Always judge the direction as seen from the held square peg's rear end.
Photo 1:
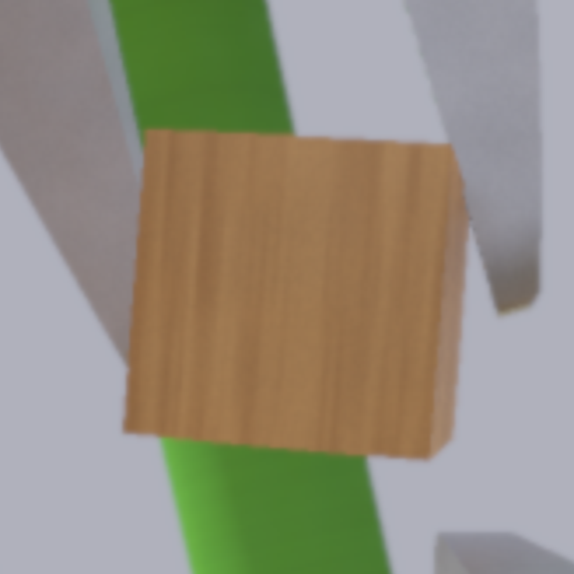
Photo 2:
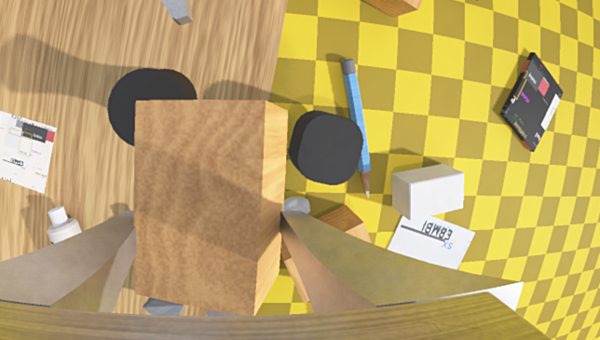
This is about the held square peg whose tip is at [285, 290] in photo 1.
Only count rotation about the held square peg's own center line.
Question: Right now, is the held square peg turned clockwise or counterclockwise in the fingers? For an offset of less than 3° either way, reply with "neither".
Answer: Counterclockwise
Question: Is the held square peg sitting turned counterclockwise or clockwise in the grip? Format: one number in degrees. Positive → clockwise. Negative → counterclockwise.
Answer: -19.7
